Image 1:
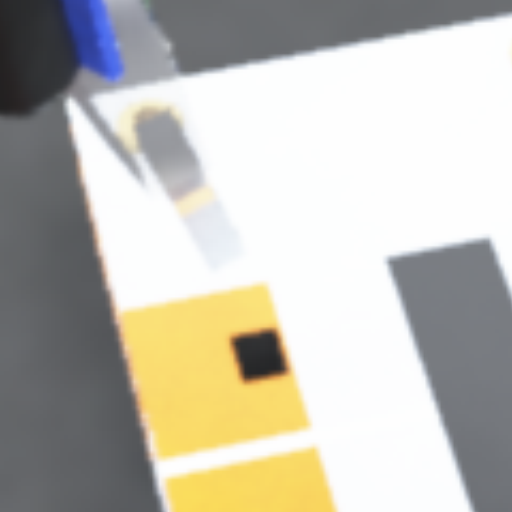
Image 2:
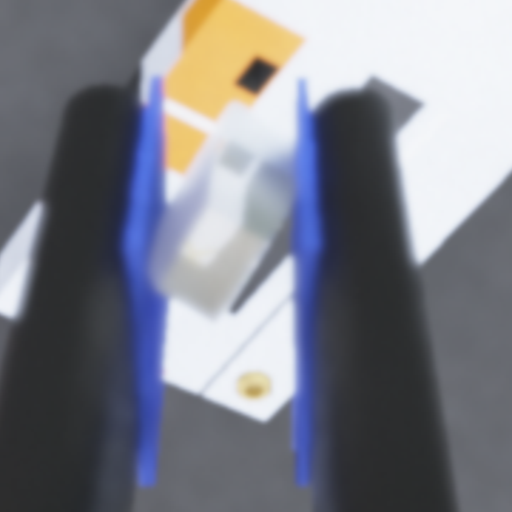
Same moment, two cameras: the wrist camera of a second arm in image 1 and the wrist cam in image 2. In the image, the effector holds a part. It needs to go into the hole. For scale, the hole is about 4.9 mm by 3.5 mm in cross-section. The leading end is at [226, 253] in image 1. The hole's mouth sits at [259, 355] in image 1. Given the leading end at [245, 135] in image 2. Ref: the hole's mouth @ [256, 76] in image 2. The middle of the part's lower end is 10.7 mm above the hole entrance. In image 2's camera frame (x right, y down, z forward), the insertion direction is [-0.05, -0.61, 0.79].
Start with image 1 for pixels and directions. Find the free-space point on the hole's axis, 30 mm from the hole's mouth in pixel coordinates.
[210, 8]
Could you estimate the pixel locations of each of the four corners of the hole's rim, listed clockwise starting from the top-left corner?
[228, 336], [276, 326], [291, 374], [242, 384]
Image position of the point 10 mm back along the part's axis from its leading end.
[153, 126]
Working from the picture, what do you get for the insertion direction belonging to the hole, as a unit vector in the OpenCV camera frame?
[0.02, 0.64, 0.77]
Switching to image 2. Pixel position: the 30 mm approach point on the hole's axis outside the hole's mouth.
[267, 262]
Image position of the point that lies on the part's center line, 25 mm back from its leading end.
[232, 185]
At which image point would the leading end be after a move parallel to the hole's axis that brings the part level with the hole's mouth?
[242, 76]
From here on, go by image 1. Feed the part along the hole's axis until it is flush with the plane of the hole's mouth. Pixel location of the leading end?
[243, 367]
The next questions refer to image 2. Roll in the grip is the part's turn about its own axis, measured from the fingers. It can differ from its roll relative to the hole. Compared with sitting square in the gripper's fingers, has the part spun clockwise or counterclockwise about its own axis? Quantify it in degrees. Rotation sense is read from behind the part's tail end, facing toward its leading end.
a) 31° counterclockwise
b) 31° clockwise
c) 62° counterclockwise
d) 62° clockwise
b
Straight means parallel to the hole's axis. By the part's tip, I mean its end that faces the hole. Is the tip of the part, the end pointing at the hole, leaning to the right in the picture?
Yes
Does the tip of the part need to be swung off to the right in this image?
No.
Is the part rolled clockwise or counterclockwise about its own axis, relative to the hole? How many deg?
Counterclockwise, 2°
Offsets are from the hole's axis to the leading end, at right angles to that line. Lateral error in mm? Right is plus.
-1.5 mm
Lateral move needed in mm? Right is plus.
1.5 mm
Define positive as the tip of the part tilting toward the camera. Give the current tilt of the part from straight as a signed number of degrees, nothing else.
-28
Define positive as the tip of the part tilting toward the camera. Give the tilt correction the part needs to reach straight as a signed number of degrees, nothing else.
28
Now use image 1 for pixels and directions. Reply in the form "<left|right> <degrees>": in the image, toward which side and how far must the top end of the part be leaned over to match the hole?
right 20
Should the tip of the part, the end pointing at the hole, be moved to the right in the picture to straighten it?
No
